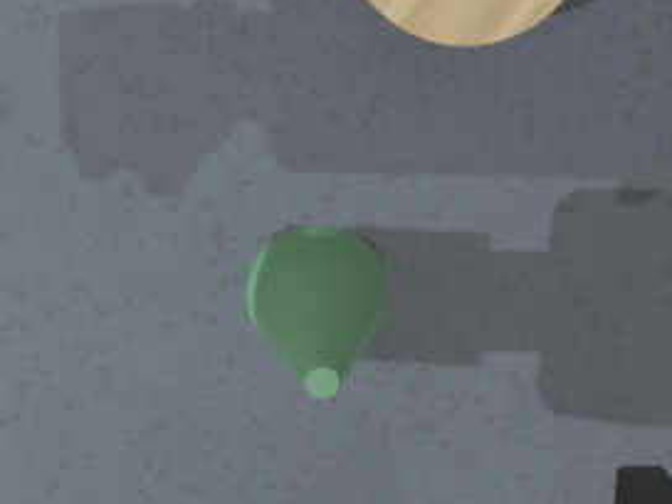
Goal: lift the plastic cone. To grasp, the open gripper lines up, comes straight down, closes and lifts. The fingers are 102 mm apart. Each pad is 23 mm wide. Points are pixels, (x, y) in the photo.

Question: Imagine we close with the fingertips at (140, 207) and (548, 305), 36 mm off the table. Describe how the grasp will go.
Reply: The fingers miss it, and close on air.
